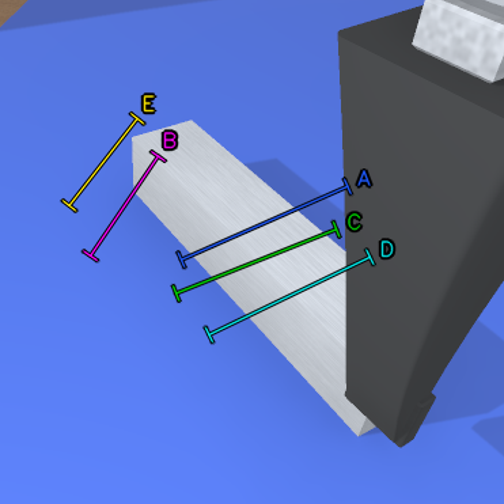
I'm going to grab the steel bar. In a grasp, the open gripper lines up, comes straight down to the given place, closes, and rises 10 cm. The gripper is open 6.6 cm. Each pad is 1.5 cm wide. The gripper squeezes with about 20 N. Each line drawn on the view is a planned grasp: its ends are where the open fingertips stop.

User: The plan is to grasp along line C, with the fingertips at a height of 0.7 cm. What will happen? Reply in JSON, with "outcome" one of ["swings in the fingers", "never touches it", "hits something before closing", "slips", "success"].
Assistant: {"outcome": "success"}
